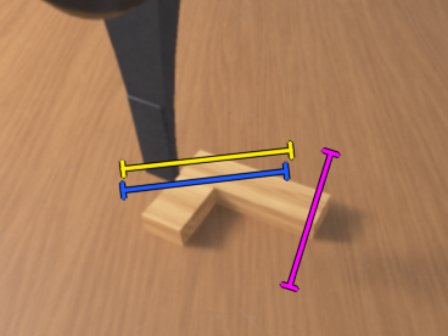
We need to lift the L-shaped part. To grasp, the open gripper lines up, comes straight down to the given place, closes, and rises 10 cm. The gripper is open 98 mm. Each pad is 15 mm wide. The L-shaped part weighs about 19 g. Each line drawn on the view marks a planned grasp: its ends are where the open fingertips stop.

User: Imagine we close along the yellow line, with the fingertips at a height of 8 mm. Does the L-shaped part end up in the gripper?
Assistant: No.
